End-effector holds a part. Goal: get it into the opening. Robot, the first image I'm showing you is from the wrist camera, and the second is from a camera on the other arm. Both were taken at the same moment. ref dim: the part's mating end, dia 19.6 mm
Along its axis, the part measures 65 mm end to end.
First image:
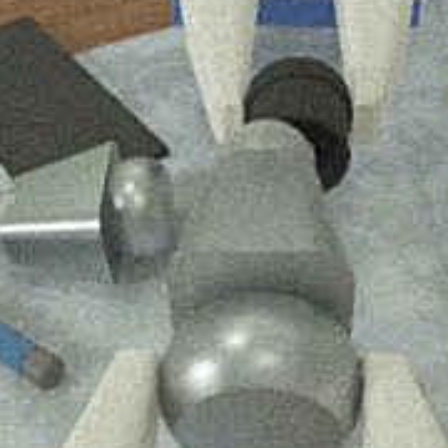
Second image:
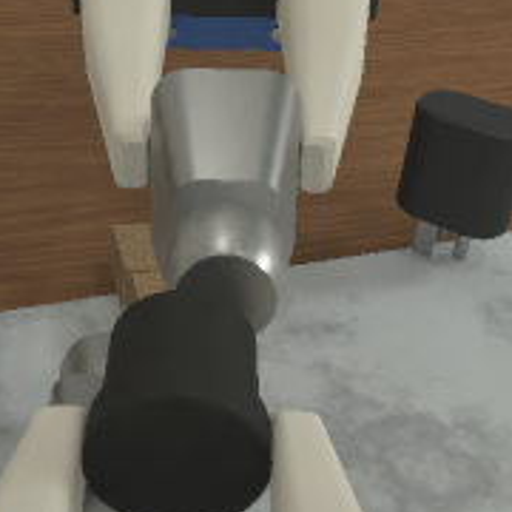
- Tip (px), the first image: (267, 149)
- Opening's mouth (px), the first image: (298, 158)
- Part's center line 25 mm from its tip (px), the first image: (265, 238)
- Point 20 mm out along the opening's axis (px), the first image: (298, 214)
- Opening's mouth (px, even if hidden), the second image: (183, 345)
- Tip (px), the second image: (225, 299)
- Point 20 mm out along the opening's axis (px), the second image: (187, 265)
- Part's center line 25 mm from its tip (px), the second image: (224, 227)
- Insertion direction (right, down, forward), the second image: [-0.02, 0.51, -0.86]
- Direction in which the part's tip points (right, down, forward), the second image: [-0.01, 0.36, -0.93]
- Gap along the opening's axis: 4.6 mm
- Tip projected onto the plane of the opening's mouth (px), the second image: (225, 319)
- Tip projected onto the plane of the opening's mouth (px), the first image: (268, 137)
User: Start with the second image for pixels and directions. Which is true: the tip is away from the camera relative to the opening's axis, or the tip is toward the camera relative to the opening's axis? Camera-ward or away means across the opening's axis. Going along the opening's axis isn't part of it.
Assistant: Toward
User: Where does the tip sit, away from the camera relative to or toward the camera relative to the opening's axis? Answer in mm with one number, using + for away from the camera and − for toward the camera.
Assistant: -5.5
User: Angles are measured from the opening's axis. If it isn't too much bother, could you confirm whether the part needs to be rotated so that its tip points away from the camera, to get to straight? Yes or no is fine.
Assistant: Yes
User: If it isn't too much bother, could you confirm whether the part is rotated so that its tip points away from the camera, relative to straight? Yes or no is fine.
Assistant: No
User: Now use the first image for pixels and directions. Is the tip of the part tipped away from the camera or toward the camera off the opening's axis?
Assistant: Toward
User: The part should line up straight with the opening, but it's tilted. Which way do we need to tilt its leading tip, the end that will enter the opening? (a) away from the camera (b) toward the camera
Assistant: a
